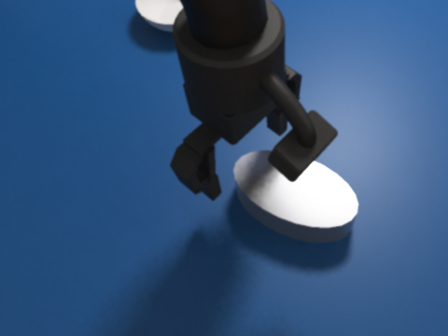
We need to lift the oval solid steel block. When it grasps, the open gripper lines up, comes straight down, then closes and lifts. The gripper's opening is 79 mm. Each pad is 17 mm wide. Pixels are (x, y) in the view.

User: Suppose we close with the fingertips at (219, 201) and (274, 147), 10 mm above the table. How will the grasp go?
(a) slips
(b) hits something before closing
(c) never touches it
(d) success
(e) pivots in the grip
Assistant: a
